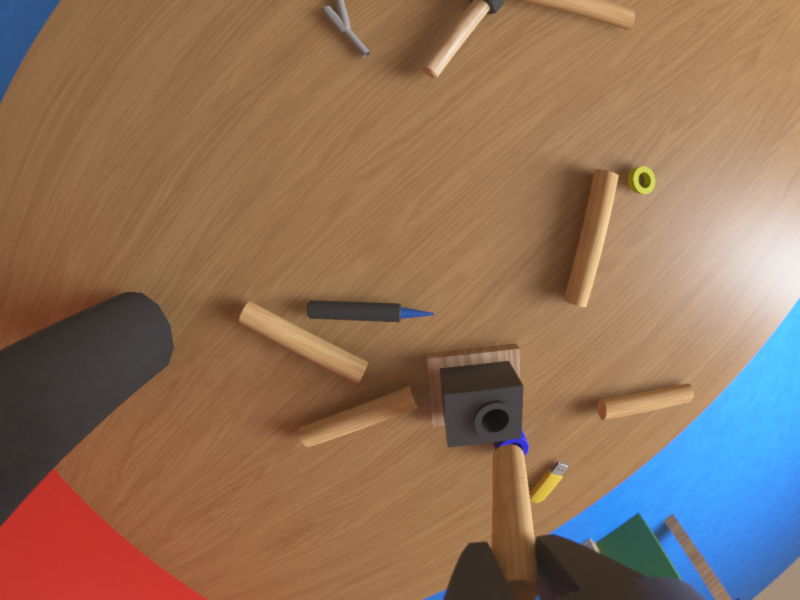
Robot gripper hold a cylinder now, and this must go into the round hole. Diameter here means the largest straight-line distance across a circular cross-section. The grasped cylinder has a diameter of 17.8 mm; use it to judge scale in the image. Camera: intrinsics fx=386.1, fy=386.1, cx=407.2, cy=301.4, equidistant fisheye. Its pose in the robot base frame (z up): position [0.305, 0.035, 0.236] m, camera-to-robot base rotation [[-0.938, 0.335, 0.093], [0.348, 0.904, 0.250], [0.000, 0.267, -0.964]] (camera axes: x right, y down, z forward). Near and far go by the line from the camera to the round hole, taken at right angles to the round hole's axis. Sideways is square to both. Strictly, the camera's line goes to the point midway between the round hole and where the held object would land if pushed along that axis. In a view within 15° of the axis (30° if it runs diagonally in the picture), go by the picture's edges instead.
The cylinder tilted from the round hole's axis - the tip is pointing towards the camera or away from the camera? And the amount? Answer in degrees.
9° away
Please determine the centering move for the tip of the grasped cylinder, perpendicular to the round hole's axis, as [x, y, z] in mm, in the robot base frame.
[-0.1, -0.3, 0.0]
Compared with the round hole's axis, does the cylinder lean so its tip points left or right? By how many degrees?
8° right
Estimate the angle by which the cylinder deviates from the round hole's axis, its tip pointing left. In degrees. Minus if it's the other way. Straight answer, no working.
-8
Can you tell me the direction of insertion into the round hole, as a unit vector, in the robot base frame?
[0.00, 0.00, -1.00]
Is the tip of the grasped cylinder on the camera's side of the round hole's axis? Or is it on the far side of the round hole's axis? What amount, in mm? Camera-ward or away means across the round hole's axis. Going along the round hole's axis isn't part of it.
0 mm
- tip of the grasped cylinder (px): [508, 457]
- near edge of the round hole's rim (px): [491, 410]
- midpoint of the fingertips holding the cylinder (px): [509, 555]
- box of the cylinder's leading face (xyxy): [492, 444, 523, 470]
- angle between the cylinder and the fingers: 15°
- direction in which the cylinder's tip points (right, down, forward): [0.19, -0.17, 0.97]
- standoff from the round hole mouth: 38 mm
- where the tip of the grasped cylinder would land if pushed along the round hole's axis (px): [495, 421]
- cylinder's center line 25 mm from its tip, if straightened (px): [518, 487]
